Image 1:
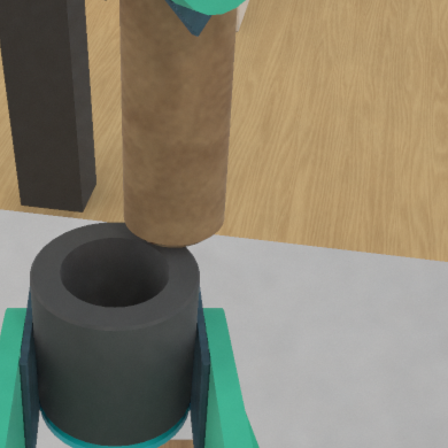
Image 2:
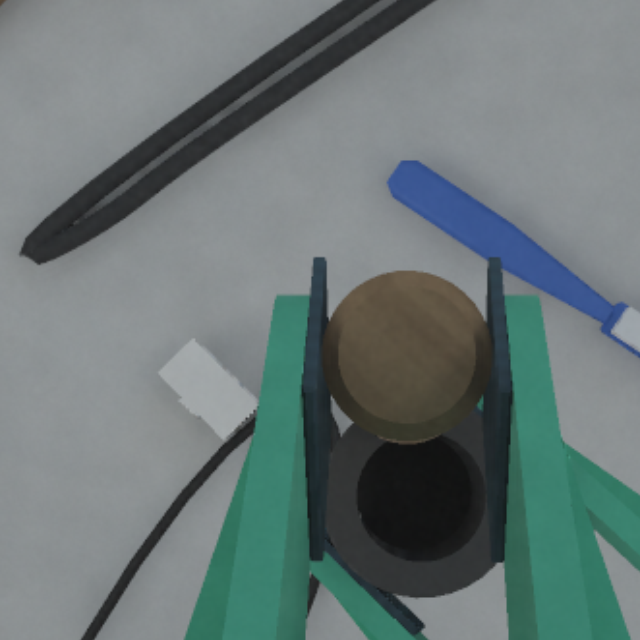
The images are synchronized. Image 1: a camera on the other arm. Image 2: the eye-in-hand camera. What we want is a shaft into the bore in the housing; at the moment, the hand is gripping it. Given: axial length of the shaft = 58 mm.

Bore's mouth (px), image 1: (114, 271)
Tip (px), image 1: (173, 224)
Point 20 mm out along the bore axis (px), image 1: (114, 158)
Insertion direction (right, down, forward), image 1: [0.00, 0.76, 0.66]
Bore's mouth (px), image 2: (421, 496)
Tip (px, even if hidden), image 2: (406, 382)
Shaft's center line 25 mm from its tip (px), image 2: (406, 372)
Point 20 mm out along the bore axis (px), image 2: (429, 501)
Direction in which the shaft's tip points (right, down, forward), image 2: [0.03, 0.09, 1.00]
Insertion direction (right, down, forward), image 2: [-0.01, 0.09, 1.00]
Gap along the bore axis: 0.4 mm
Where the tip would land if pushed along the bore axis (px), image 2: (406, 382)
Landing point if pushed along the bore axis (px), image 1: (173, 226)
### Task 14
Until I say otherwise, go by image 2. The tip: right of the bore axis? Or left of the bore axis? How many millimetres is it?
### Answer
1.8 mm left
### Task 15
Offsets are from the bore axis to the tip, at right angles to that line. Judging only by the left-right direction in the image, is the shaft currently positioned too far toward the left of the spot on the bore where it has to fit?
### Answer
Yes
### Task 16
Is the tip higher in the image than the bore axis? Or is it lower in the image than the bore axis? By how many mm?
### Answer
14.8 mm higher
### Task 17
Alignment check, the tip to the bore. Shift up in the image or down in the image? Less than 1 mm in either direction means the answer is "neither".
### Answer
Down
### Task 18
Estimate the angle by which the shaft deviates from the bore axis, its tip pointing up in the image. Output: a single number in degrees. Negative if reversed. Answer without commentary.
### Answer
0
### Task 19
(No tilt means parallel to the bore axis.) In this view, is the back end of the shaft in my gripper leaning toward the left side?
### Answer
Yes
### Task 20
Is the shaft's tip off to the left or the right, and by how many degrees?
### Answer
The right, 2°
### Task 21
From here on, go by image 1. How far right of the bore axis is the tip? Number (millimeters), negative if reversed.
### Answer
9.0
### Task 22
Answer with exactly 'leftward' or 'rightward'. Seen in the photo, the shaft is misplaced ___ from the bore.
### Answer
rightward
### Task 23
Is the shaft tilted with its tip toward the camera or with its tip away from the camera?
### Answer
It's tilted 2° with its tip toward the camera.
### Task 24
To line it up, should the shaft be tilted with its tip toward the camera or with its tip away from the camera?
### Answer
Tilt it 2° with its tip away from the camera.
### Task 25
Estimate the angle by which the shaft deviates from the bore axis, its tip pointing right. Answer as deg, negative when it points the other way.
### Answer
1
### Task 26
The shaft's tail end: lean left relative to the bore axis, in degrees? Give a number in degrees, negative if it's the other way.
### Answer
1
